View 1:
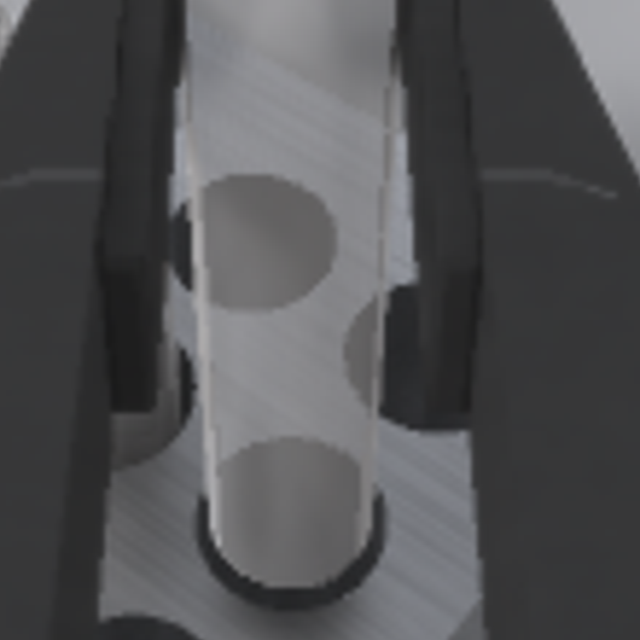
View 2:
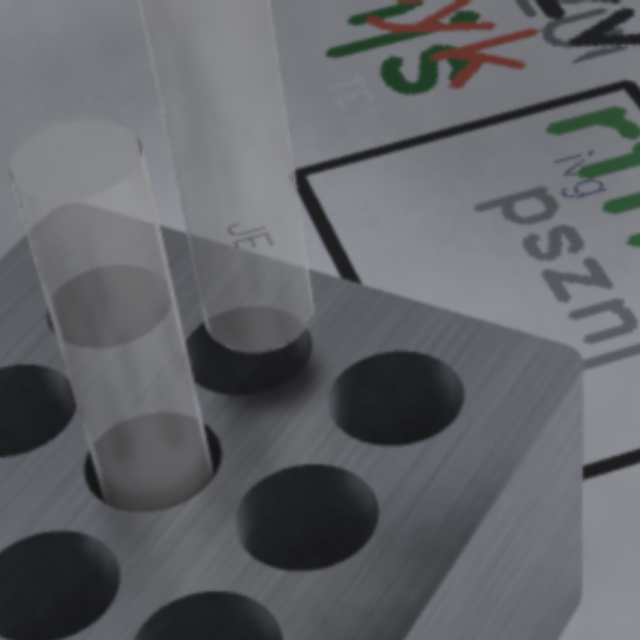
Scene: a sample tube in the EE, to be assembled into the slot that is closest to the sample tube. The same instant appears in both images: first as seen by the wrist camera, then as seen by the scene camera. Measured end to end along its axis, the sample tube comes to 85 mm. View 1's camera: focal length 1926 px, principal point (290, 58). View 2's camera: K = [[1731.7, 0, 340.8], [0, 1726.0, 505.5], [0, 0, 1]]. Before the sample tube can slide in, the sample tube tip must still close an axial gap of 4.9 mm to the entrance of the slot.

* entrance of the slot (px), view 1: (291, 521)
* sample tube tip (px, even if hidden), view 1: (290, 519)
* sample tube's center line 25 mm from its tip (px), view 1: (290, 363)
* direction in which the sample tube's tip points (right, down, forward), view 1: [0.00, 0.67, 0.74]
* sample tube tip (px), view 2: (260, 319)
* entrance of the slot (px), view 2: (246, 349)
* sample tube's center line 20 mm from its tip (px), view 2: (239, 199)
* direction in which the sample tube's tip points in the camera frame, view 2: [0.10, 0.67, 0.73]
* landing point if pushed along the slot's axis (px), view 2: (265, 346)
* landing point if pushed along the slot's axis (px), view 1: (290, 545)

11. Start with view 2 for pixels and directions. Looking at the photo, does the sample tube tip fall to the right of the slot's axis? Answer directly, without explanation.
yes

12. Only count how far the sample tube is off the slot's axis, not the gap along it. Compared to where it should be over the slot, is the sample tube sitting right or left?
right

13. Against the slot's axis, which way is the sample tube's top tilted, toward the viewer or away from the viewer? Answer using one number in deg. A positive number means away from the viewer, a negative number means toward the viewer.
0.0

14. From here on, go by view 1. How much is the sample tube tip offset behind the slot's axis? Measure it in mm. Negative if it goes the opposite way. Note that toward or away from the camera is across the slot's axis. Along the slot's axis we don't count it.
-2

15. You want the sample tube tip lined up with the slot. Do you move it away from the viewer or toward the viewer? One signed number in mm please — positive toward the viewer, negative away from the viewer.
-2
